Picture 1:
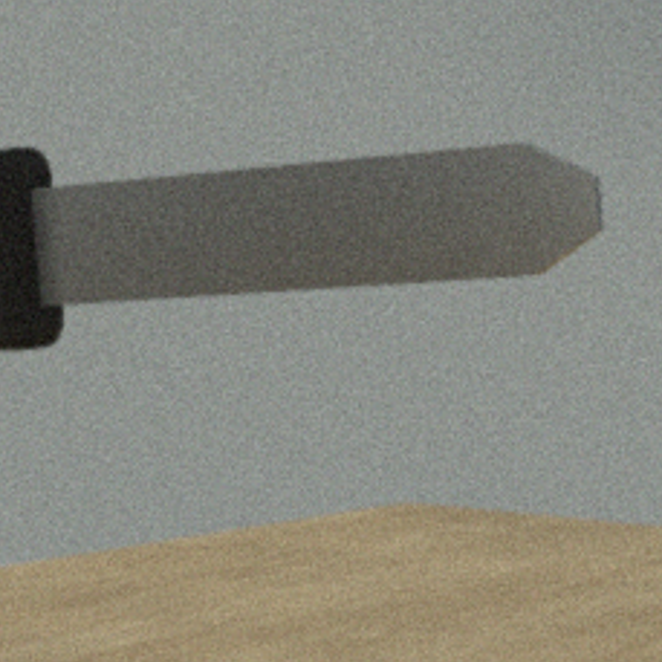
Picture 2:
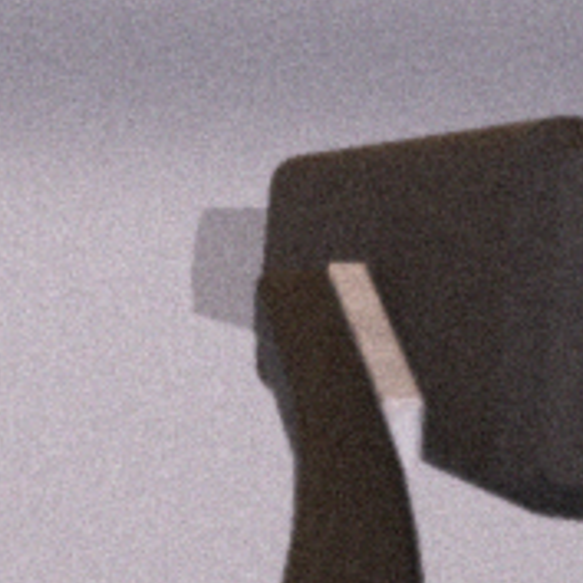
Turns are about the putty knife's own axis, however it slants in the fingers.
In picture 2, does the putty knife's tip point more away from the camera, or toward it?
Away
